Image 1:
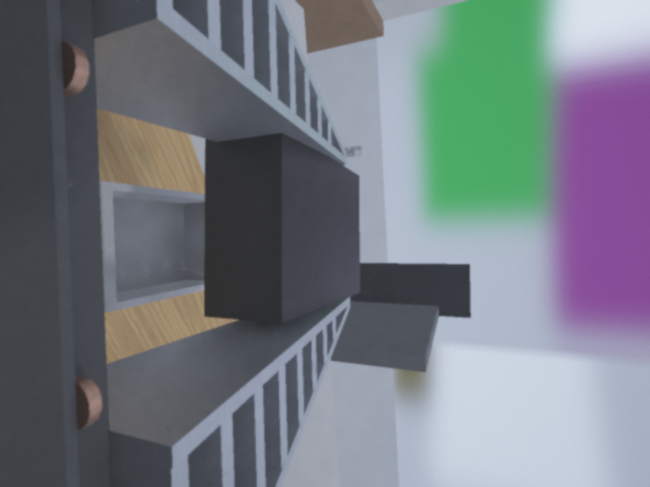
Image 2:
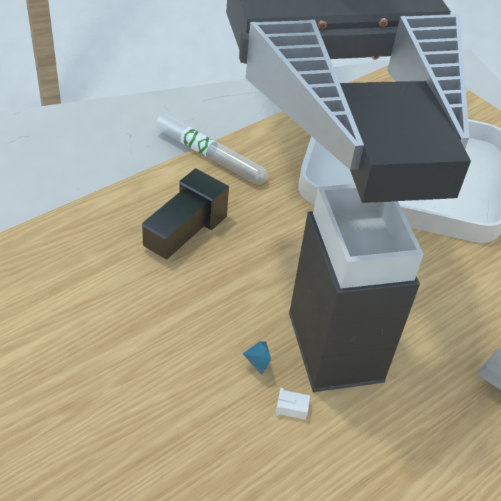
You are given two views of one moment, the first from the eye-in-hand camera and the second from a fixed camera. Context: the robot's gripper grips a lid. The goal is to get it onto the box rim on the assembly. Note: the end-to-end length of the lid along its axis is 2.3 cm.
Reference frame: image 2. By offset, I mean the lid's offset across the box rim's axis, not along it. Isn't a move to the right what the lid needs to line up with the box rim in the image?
No
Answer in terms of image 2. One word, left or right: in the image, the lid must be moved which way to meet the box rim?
left
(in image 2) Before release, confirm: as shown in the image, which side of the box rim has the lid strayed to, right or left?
Right
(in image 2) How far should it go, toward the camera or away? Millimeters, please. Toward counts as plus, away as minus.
+1.9 mm
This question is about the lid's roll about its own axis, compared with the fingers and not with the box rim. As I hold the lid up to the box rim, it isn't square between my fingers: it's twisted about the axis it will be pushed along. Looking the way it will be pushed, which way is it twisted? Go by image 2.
Clockwise
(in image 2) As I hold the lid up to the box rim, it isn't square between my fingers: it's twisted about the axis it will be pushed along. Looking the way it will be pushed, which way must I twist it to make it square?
Counterclockwise
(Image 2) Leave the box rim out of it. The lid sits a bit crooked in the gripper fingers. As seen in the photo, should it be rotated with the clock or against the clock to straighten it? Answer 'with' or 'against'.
against
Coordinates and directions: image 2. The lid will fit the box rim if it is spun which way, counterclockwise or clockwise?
counterclockwise
